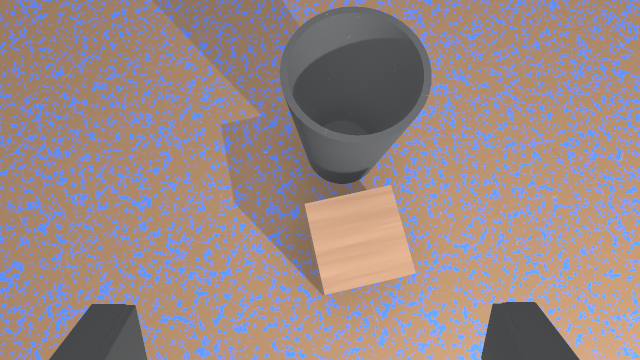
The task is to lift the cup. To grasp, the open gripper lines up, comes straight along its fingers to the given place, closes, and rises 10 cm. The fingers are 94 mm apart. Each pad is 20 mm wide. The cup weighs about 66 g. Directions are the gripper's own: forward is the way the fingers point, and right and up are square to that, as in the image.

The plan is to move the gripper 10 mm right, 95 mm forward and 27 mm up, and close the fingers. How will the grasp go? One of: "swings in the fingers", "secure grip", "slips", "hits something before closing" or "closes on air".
slips

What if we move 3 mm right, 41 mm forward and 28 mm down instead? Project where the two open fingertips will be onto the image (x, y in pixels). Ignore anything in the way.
(200, 308) and (443, 307)

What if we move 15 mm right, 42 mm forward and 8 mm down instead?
(228, 265) and (481, 264)

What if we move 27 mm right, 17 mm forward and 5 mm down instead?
(249, 304) and (548, 302)
